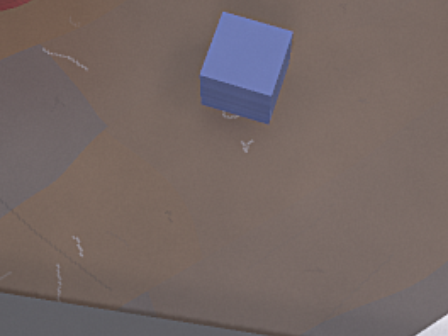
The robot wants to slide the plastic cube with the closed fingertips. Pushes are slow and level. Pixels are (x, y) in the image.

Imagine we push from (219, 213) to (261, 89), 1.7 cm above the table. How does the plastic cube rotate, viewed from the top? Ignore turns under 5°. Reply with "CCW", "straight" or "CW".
CCW
